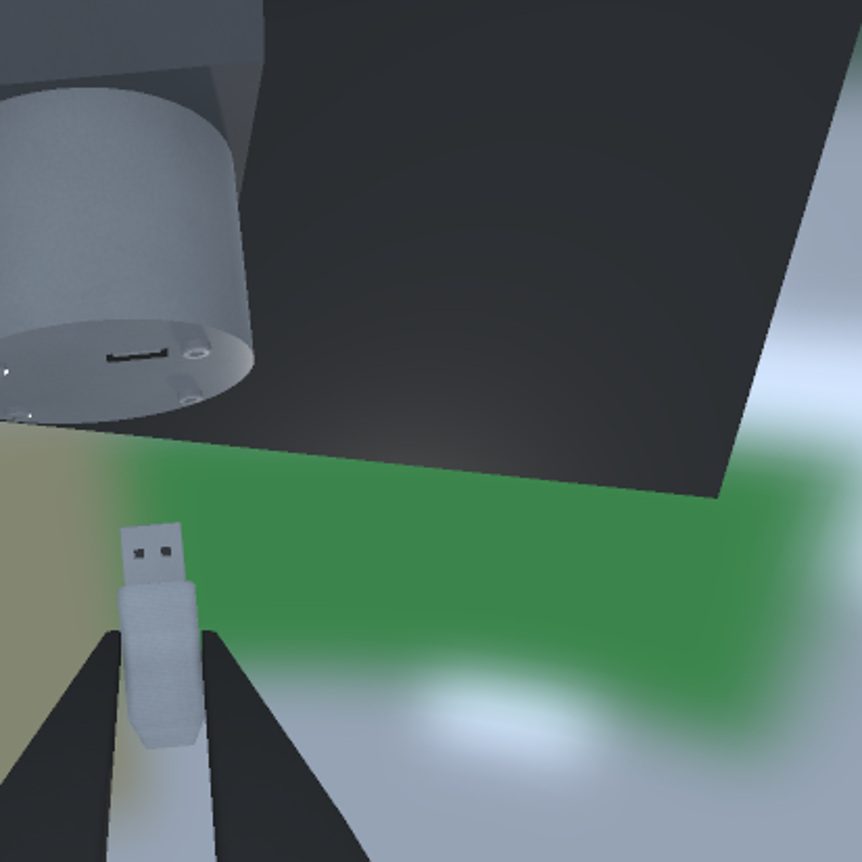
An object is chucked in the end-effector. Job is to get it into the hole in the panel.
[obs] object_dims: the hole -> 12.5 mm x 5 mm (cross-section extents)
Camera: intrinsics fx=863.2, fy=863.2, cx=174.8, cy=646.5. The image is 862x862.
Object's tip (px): (150, 526)
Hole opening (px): (137, 355)
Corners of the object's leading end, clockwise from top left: (119, 526), (180, 521), (179, 526), (120, 531)
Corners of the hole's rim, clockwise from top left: (105, 354), (168, 348), (167, 356), (107, 362)
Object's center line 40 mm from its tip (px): (168, 728)
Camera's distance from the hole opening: 18.4 cm
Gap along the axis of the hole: 35.0 mm
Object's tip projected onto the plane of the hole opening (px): (131, 351)
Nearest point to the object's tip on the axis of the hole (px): (155, 528)
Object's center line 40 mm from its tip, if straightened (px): (171, 727)
